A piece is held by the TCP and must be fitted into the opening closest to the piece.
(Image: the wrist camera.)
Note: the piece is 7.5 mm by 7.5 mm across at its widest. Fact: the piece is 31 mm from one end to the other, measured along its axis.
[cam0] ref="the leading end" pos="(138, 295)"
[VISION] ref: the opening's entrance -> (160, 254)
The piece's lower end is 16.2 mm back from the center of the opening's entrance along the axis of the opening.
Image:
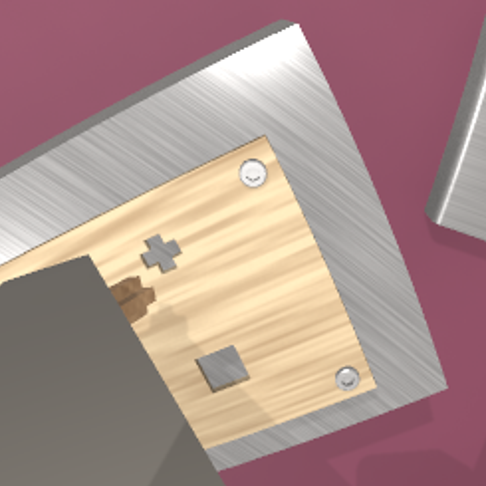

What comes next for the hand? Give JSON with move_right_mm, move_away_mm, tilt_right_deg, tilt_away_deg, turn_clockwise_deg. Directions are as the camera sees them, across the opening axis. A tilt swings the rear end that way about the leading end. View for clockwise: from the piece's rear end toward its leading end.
{"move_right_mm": 1.5, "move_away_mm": -2.9, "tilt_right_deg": 21, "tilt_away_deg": -2, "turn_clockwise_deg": -12}

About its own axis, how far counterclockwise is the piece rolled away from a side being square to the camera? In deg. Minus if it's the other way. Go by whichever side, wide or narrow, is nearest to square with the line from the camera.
-21
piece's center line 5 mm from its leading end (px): (125, 303)
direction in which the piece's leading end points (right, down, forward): [0.54, -0.32, 0.78]
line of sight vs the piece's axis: 34 degrees
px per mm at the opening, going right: 4.7
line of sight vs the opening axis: 22 degrees
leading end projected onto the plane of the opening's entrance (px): (149, 264)
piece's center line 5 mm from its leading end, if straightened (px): (134, 306)
